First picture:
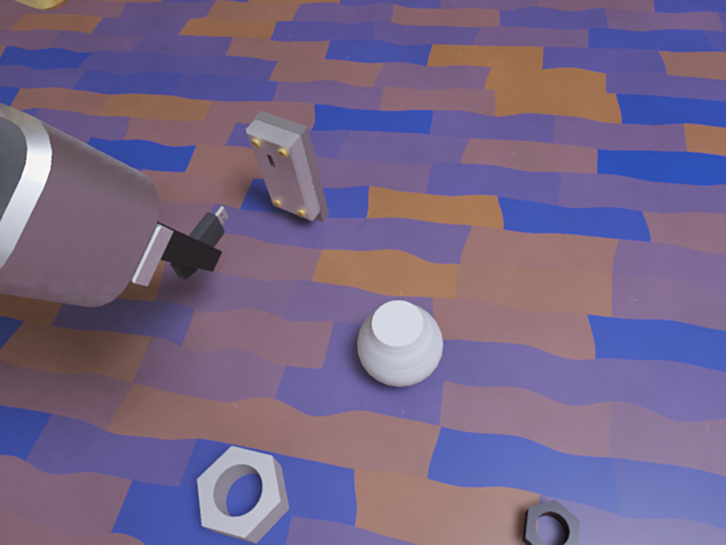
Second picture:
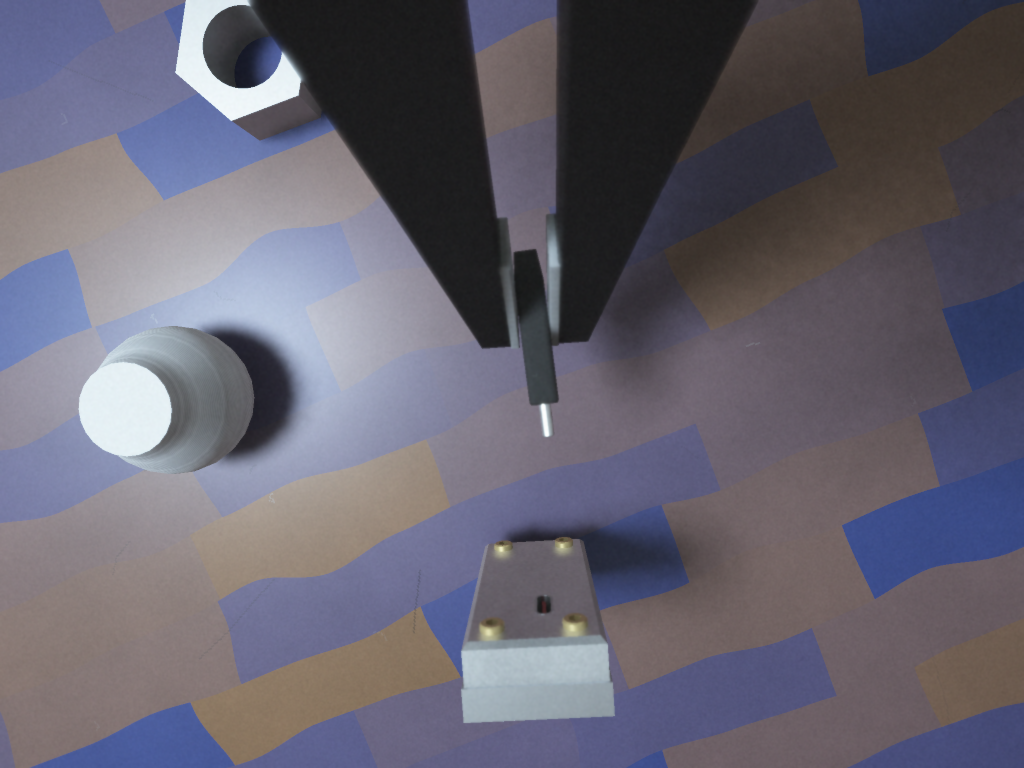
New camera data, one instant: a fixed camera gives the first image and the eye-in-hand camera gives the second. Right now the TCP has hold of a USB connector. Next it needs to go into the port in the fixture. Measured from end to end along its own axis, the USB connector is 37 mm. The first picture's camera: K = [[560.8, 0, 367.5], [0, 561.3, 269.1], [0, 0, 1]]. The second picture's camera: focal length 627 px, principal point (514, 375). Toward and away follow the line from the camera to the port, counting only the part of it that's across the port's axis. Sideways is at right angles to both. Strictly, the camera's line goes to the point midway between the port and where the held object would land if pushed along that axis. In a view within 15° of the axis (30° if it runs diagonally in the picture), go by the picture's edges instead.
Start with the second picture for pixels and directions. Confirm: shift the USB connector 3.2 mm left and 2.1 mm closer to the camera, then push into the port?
Not yet. Swing the USB connector's back end 4 degrees right, pivoting on its tip. Then make that move, and slide it straight in.
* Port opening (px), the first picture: (271, 160)
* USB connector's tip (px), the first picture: (224, 211)
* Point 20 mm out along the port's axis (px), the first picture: (247, 188)
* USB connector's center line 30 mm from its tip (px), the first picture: (187, 259)
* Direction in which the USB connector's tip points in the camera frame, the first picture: [0.44, -0.77, 0.46]
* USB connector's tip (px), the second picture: (548, 433)
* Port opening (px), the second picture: (543, 604)
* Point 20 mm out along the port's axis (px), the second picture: (537, 510)
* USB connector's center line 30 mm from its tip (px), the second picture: (529, 290)
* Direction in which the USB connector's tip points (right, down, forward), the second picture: [0.13, 0.99, 0.07]
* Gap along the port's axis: 35.5 mm
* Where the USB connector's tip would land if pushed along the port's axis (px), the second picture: (559, 599)
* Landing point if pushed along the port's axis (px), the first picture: (266, 161)
